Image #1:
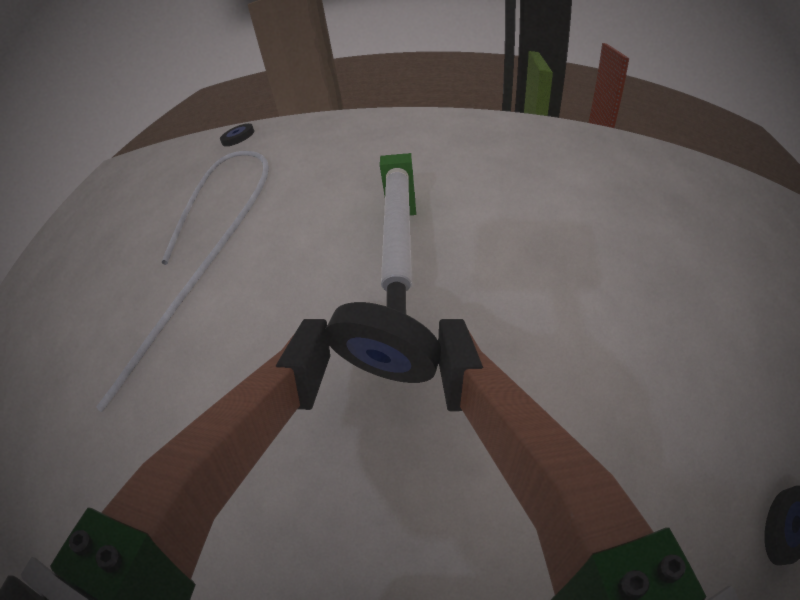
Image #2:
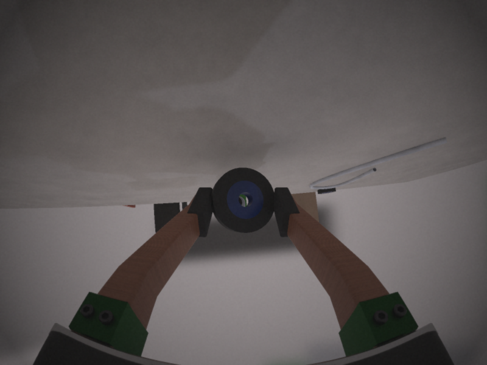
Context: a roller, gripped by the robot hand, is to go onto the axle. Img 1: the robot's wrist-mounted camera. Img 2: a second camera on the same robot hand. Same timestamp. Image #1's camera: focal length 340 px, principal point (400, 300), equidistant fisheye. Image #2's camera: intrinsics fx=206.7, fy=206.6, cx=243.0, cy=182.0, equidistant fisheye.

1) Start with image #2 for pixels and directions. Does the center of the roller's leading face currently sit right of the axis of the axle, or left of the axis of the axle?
Right
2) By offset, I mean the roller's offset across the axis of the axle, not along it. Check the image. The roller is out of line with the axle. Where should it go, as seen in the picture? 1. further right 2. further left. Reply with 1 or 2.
2
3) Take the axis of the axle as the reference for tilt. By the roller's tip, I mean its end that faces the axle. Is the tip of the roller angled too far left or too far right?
Too far left
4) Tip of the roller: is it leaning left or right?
Left.
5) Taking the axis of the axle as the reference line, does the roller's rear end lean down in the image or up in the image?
Up
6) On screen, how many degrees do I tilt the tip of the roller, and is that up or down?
3°, up
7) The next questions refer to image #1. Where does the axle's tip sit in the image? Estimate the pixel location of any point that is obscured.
(396, 320)
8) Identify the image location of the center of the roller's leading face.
(386, 335)
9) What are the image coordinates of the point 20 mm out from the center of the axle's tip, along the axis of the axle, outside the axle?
(395, 366)
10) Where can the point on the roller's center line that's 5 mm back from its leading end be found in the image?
(382, 346)
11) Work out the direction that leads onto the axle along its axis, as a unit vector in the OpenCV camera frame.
[0.00, -0.80, 0.60]
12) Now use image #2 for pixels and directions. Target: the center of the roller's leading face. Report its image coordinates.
(241, 201)
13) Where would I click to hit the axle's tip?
(236, 202)
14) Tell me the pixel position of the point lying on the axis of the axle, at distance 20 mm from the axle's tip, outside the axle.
(235, 199)
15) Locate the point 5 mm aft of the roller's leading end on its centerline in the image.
(243, 200)
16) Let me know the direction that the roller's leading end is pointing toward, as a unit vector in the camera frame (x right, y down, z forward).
[-0.32, 0.21, 0.92]
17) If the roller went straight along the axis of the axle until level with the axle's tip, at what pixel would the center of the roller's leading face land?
(241, 201)
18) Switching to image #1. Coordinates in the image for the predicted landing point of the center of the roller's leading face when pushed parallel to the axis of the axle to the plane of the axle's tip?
(387, 320)
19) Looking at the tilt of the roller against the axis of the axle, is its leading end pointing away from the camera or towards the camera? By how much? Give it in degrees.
Towards, 4 degrees
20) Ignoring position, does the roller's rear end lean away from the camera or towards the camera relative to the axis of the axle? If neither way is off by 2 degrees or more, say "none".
Away
